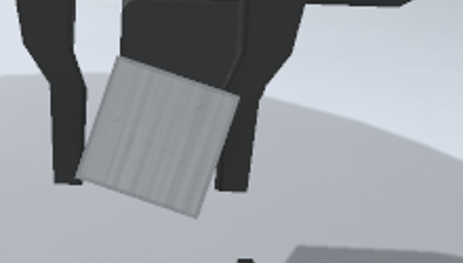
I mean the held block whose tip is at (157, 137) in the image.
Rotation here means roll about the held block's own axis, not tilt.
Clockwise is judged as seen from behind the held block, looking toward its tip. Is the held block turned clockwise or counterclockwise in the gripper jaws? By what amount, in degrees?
16 degrees counterclockwise
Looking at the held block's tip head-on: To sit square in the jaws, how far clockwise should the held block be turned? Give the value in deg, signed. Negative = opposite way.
-16
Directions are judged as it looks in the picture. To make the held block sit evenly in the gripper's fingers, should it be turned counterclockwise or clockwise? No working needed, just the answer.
counterclockwise
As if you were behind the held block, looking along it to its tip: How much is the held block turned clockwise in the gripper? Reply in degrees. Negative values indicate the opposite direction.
-16
